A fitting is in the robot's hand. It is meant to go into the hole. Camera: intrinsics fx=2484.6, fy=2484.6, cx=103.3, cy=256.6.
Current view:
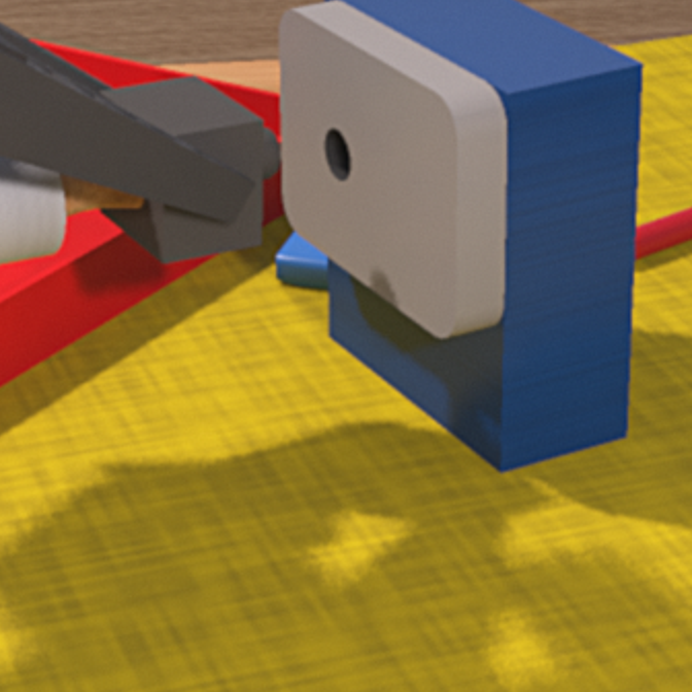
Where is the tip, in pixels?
(270, 151)
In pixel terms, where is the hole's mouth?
(337, 154)
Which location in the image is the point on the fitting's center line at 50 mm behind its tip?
(67, 188)
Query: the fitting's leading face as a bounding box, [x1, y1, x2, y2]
[259, 128, 281, 173]
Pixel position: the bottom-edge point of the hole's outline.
(343, 181)
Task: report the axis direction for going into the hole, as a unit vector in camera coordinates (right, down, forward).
[0.91, -0.21, 0.36]
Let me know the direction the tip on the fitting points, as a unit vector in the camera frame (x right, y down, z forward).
[0.91, -0.18, 0.38]
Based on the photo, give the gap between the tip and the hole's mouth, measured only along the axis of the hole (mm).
17 mm
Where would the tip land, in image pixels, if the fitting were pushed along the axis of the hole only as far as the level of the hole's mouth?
(338, 135)
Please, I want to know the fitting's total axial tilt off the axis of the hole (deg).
2°
